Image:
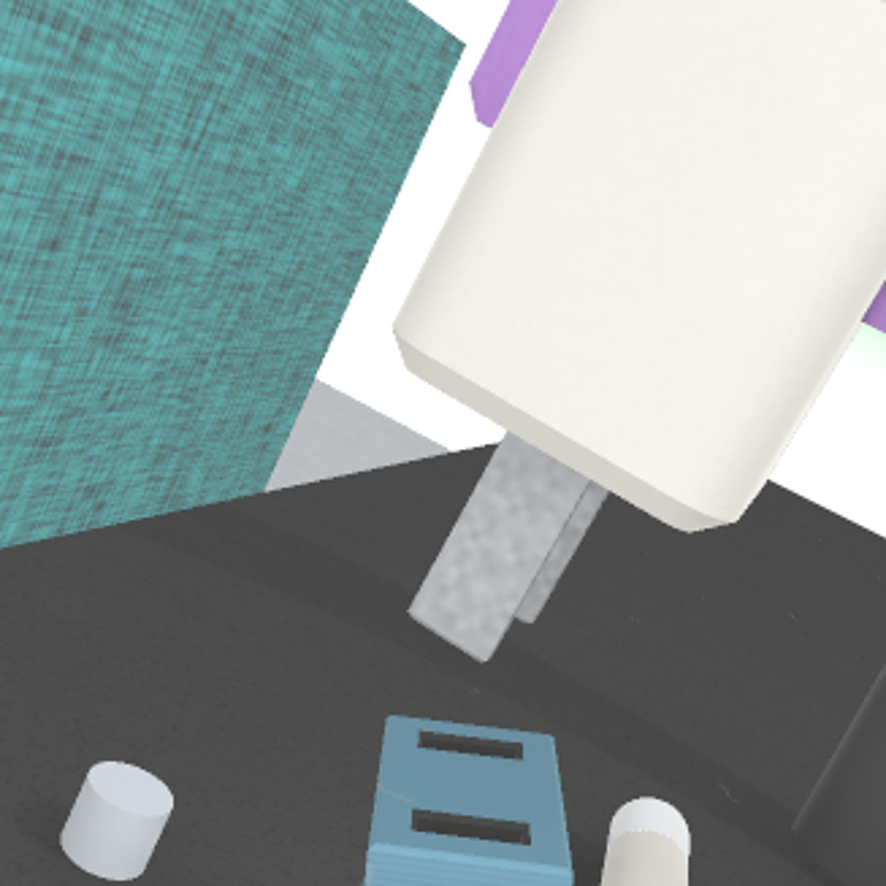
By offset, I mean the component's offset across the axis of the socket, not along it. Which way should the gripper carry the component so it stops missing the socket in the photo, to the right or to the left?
It should carry it to the right.
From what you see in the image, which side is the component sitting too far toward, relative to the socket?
The left
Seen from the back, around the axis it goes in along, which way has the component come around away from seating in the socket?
Clockwise
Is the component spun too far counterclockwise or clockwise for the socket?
Clockwise
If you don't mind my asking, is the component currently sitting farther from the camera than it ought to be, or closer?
farther
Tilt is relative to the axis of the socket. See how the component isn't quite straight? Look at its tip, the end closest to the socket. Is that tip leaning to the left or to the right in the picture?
Left
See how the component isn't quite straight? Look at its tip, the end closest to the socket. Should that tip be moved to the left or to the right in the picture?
Right
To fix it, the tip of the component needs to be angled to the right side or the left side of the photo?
It needs to be angled to the right side.
